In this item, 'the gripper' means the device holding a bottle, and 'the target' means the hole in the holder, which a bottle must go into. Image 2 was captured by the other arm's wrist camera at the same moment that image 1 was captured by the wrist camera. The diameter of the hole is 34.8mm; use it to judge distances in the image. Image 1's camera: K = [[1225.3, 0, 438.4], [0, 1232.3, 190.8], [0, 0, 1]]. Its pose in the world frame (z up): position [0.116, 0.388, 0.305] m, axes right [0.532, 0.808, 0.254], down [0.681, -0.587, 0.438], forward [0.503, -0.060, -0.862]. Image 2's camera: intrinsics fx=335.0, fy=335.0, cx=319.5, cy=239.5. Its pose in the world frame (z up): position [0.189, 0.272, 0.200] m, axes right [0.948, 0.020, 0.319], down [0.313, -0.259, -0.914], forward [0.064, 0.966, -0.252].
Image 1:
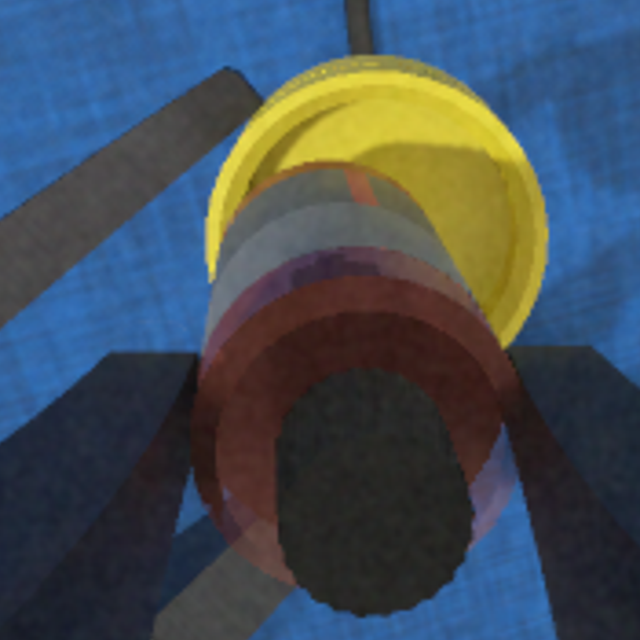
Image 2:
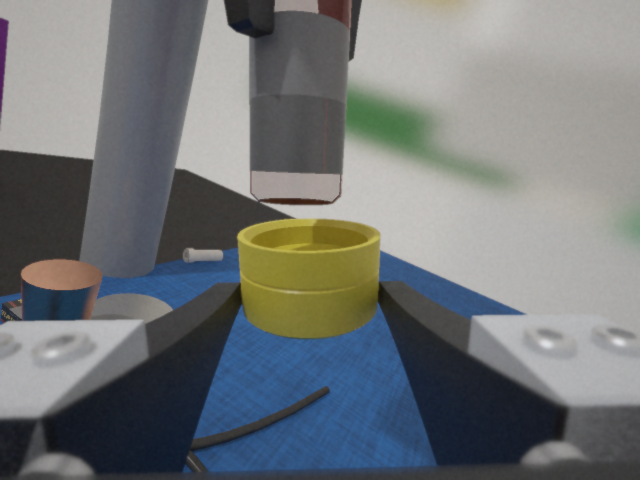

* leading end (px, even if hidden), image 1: [328, 265]
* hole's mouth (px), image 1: [378, 243]
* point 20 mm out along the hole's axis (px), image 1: [382, 288]
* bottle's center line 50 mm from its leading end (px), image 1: [360, 436]
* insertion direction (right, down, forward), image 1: [-0.07, -0.20, 0.98]
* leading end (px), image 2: [296, 201]
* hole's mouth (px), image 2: [309, 232]
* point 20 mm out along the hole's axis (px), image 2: [308, 163]
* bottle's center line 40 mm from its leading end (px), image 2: [299, 42]
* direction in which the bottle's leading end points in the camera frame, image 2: [-0.04, 0.98, 0.21]
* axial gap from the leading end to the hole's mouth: 9.9 mm
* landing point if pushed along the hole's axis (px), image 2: [296, 236]
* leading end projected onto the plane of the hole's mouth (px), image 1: [329, 244]

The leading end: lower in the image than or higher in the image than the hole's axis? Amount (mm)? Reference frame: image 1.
lower, 0.1 mm

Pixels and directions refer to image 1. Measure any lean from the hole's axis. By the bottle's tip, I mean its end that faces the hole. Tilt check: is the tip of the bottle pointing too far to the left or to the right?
left

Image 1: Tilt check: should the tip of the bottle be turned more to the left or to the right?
right

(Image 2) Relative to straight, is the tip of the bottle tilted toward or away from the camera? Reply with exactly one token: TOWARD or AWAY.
TOWARD

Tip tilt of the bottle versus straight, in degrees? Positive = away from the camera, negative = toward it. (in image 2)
-3°

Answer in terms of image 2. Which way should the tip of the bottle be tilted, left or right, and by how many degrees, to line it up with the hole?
Right, 2 degrees
